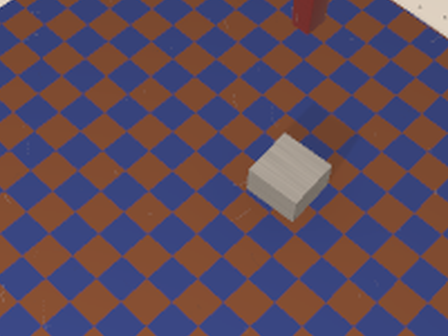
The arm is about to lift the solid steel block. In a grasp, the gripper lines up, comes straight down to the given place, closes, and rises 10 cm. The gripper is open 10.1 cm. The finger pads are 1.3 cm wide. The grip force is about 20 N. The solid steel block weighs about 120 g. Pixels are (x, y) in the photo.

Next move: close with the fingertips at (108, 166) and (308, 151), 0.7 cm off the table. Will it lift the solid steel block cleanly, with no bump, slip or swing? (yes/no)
no
